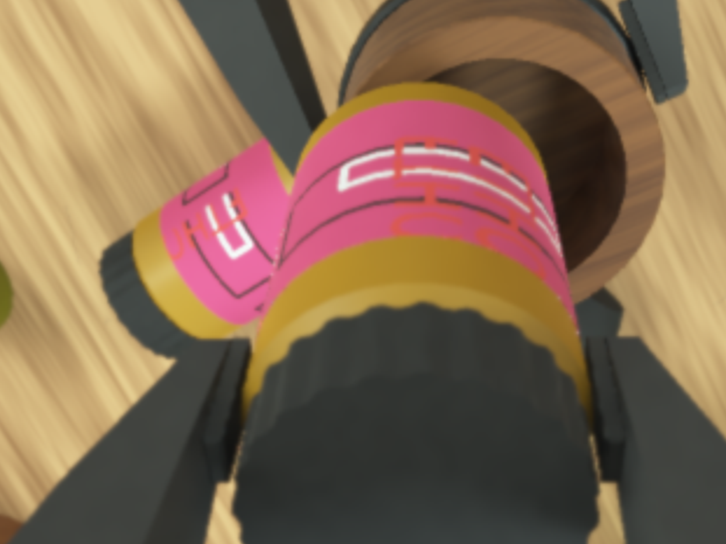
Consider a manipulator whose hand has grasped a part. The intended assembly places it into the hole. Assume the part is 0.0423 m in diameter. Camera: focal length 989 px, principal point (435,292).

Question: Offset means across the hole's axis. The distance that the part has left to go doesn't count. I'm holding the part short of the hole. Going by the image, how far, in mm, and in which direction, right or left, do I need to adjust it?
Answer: 12.9 mm, right
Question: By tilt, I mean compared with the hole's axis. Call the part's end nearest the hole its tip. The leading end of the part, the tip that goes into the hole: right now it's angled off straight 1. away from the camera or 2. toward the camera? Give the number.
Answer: 2
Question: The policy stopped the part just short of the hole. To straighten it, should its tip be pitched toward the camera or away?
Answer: Its tip should be pitched away from the camera.
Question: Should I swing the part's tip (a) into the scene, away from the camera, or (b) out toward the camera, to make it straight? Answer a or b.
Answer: a
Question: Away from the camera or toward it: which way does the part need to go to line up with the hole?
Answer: toward
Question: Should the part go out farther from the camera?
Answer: No
